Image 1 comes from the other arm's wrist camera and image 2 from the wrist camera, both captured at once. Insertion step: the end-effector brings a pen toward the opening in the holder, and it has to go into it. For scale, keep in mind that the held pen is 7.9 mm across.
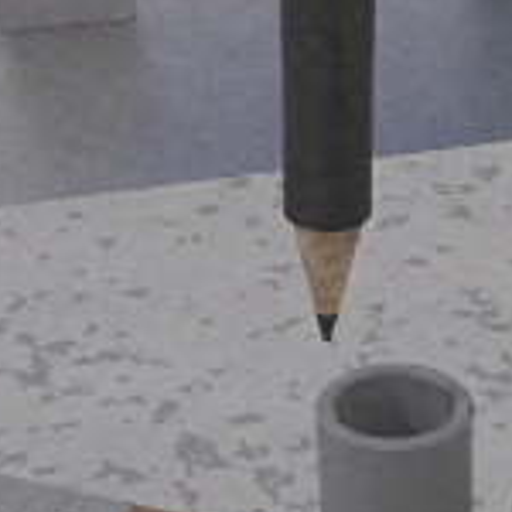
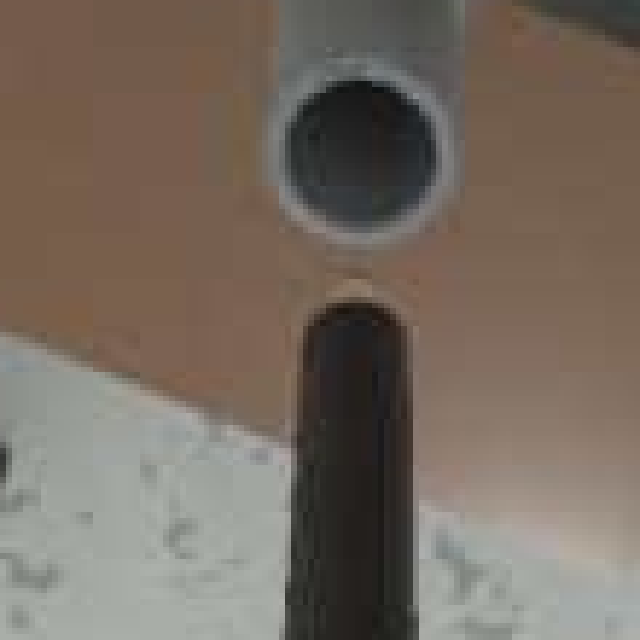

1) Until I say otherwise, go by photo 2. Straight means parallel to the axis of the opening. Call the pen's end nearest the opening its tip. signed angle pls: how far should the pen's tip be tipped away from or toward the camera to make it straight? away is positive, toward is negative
-2°
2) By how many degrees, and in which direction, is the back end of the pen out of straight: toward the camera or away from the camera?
2°, toward the camera
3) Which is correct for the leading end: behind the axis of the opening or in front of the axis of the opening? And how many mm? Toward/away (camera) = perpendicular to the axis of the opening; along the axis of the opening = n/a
6 mm behind
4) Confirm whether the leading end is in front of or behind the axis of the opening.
behind
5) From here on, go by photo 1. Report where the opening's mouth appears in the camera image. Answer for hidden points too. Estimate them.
(394, 402)
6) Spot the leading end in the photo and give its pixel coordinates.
(326, 339)
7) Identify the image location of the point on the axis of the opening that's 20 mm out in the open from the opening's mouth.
(391, 215)
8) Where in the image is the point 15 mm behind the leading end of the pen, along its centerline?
(327, 194)
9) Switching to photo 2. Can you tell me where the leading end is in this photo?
(356, 273)
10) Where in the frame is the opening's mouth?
(360, 156)
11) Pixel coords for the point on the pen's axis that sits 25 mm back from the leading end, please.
(354, 425)
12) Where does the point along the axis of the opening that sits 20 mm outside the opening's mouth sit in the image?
(354, 272)
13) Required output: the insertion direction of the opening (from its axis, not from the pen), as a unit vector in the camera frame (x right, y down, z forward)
[-0.01, -0.63, 0.78]
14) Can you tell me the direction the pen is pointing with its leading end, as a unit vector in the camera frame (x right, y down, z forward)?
[-0.03, -0.60, 0.80]
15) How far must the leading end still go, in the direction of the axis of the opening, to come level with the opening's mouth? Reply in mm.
7 mm
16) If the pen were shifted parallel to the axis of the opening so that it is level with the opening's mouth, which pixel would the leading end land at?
(358, 231)
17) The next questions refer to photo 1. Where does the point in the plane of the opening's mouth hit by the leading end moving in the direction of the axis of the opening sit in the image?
(329, 405)
